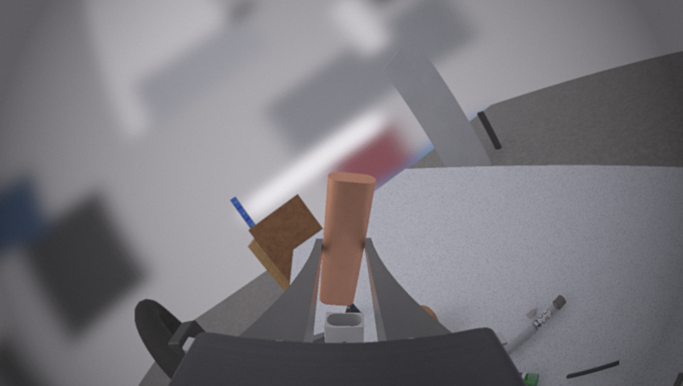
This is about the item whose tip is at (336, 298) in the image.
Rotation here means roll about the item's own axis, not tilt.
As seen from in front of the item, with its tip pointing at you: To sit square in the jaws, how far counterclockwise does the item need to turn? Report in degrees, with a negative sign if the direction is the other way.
-1
